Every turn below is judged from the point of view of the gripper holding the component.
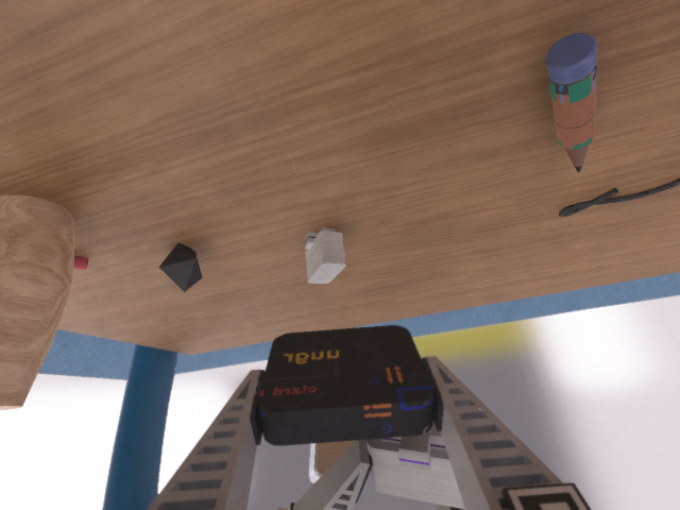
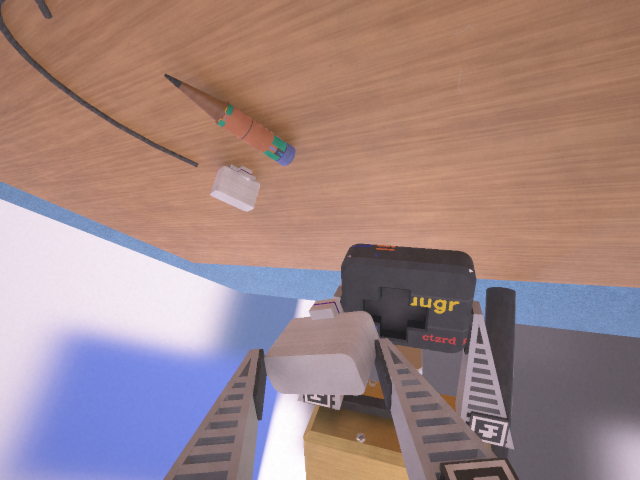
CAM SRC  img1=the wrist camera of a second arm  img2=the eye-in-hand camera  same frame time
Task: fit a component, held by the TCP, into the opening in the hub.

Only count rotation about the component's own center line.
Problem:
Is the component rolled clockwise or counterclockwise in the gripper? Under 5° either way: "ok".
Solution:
Counterclockwise
